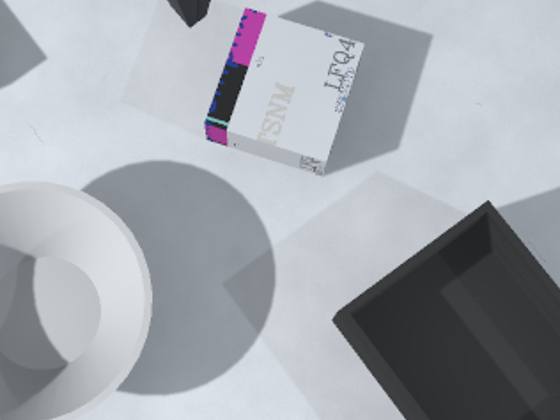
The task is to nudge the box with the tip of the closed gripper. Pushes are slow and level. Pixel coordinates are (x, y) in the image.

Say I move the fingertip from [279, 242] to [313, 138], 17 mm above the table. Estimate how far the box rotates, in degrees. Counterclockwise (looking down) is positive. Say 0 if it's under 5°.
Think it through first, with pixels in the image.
In the image, it goes mostly up.
The center of mass is at [284, 92].
The push's line passes right of the center of mass.
Pushing up, right of the center of mass, turns it counterclockwise.
Answer: 16
